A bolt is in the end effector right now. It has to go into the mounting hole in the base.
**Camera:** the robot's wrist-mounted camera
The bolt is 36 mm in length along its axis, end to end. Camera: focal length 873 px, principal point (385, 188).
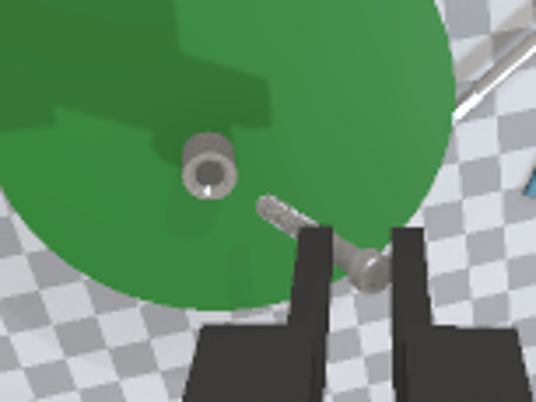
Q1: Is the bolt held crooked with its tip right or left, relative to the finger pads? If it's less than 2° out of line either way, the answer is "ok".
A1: left
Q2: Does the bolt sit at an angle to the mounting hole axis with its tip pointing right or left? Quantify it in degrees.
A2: 28° left
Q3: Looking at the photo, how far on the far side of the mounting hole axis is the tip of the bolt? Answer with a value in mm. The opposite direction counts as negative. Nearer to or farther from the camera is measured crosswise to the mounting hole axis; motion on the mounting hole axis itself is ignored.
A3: 6.6
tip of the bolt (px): (265, 205)
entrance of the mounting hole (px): (210, 176)
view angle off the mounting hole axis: 26°
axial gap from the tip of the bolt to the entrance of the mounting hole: 2.9 mm
